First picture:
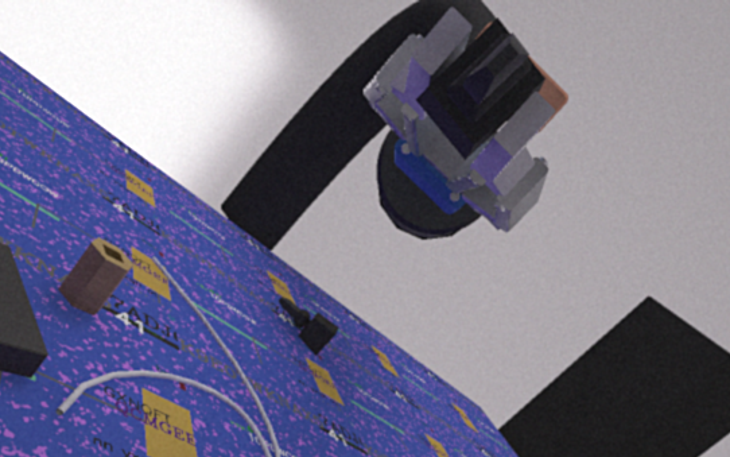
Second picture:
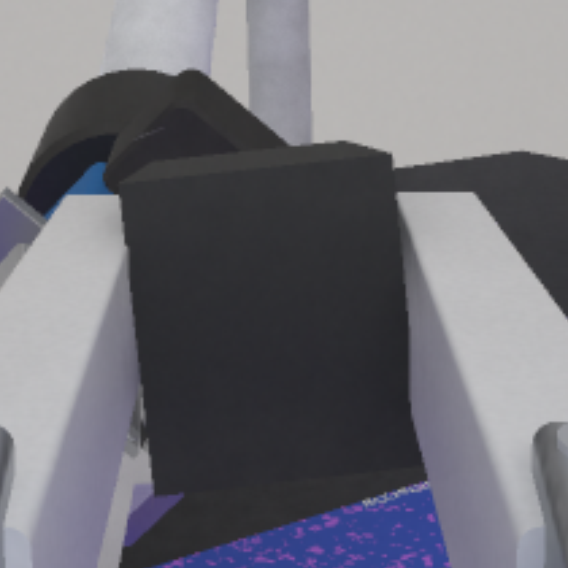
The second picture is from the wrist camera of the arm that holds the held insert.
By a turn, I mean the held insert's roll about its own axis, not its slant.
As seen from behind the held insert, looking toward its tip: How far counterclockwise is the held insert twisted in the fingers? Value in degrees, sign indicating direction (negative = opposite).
5
